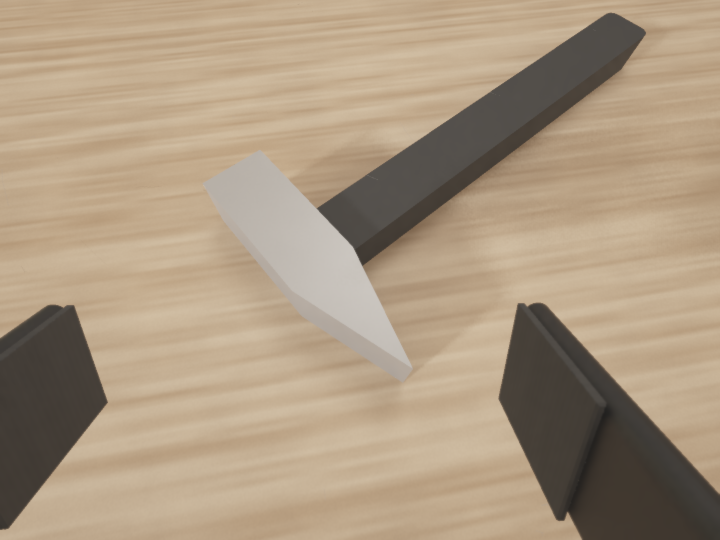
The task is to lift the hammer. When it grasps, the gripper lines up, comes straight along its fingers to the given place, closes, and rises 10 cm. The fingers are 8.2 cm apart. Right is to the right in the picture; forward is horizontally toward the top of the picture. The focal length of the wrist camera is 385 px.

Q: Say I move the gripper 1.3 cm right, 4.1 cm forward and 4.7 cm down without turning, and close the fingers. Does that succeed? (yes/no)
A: yes
